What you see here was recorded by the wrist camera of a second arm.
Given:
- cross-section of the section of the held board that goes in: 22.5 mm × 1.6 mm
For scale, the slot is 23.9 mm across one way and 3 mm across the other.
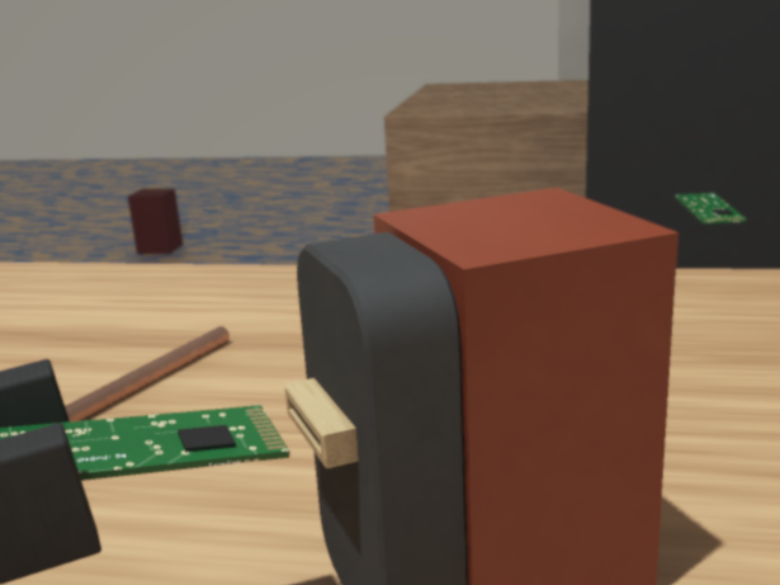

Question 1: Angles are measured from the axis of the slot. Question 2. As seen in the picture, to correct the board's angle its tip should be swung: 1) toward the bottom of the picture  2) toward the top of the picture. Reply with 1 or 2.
2

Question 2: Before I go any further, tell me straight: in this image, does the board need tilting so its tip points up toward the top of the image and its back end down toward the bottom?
Yes

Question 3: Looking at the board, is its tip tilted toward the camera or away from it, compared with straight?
away

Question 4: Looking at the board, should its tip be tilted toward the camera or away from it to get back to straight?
toward

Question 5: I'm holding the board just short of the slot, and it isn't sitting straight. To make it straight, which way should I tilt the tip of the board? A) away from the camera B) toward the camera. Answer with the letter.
B
